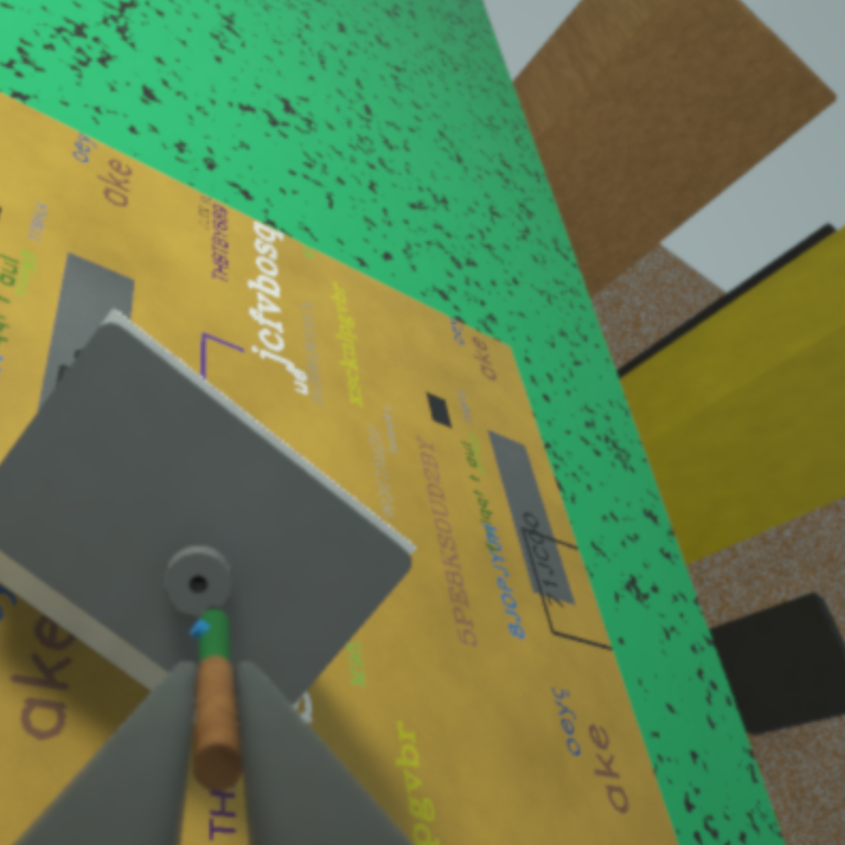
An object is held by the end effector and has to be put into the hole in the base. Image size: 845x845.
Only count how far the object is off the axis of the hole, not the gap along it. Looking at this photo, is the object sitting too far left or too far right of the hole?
It's sitting too far right.
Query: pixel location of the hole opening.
(198, 584)
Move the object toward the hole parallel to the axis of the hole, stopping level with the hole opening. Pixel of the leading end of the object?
(213, 606)
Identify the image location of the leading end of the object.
(213, 614)
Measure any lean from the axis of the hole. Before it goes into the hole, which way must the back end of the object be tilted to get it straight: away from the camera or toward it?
The back end must be tilted 5° away from the camera.
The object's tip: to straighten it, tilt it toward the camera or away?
Toward, by 5°.
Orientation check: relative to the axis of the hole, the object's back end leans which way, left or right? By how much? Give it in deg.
right, 1°
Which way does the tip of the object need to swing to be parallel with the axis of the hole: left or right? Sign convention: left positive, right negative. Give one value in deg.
-1
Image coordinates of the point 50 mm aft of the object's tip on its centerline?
(215, 693)
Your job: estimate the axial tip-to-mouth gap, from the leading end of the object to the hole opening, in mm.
5.9 mm
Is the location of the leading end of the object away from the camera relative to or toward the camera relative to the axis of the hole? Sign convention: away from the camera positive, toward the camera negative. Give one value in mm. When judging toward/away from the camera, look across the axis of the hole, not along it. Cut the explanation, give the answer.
+5.3
